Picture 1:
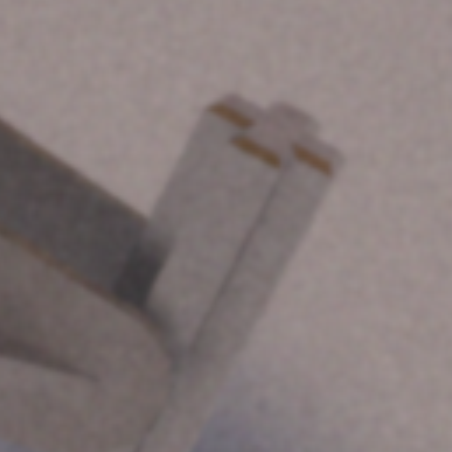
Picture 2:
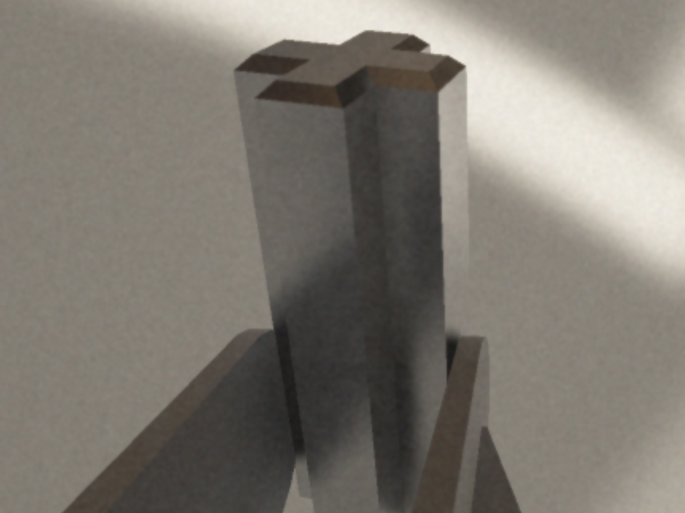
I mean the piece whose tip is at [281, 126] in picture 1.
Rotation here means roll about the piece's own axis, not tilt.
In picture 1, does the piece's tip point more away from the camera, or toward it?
toward

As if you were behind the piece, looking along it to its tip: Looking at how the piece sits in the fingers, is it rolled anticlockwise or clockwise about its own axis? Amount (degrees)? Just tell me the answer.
11° anticlockwise
